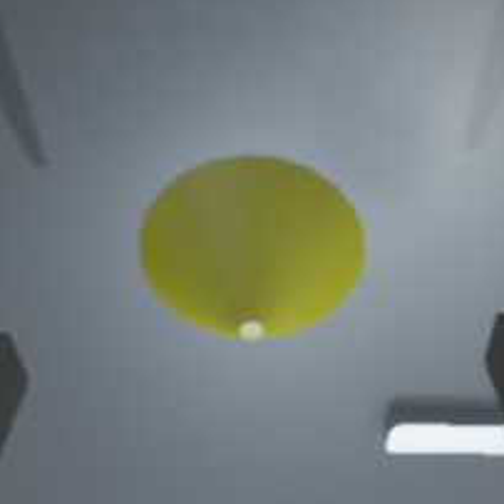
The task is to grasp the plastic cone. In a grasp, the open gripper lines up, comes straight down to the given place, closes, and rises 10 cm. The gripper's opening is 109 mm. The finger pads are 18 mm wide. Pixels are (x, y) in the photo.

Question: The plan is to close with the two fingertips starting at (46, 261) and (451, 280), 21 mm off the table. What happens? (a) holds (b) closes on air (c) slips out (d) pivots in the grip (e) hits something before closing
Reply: c
